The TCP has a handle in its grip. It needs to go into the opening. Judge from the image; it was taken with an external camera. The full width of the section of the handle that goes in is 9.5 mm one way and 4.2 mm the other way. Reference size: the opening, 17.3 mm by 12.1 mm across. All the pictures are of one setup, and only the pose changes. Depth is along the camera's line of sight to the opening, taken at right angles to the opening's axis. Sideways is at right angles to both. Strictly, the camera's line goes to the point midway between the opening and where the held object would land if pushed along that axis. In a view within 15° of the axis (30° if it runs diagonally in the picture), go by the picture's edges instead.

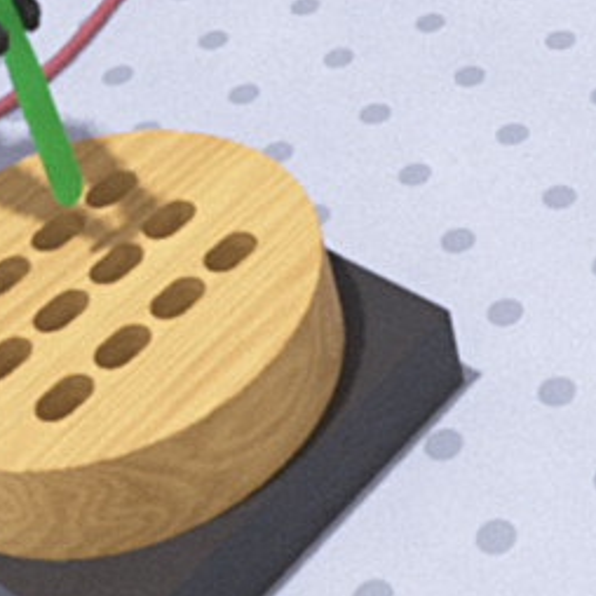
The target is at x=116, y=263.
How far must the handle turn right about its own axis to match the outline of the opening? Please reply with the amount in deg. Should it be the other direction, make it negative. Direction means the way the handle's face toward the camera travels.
0
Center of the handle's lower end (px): x=72, y=200

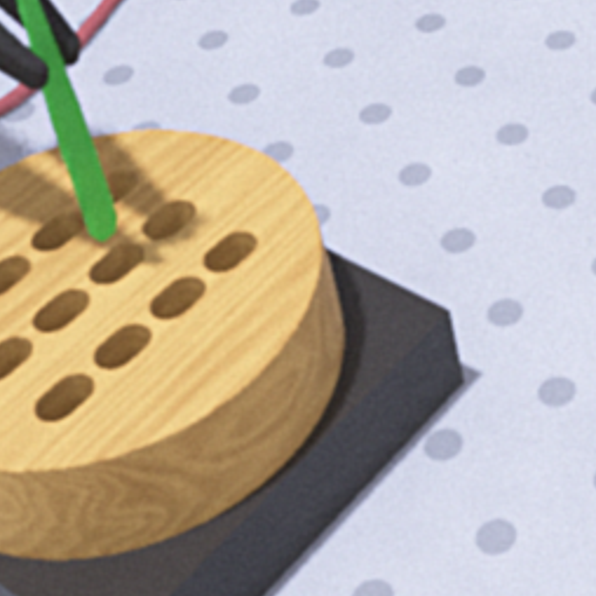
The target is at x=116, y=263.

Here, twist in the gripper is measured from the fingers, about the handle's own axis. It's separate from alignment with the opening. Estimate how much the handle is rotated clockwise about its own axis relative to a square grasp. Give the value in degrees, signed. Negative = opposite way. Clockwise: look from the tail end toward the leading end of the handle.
0

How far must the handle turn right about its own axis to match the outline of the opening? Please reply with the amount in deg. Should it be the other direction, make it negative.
0
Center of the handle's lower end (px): x=107, y=235
